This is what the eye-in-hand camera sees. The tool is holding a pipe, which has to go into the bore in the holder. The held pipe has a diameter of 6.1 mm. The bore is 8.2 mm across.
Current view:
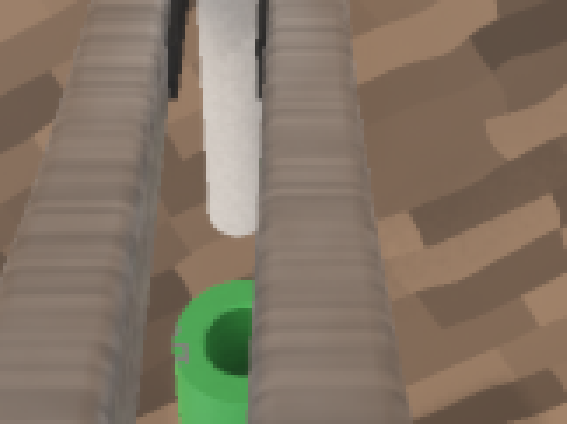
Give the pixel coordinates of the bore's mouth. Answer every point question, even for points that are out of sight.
(244, 339)

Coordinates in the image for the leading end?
(239, 210)

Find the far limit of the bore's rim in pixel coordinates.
(242, 306)

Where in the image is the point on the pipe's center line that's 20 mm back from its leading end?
(234, 79)

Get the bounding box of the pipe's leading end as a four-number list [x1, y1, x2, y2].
[209, 186, 269, 235]

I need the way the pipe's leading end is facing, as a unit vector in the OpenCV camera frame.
[-0.02, 0.76, 0.65]

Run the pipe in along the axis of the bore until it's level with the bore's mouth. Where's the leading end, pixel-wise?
(243, 316)

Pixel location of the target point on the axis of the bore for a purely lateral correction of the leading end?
(240, 234)

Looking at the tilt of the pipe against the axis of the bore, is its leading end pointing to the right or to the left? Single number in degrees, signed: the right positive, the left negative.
0

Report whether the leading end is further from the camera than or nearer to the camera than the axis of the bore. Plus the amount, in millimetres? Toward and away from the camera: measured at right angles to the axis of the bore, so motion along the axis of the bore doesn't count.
2.8 mm further

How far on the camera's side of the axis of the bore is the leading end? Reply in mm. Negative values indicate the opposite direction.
-2.8
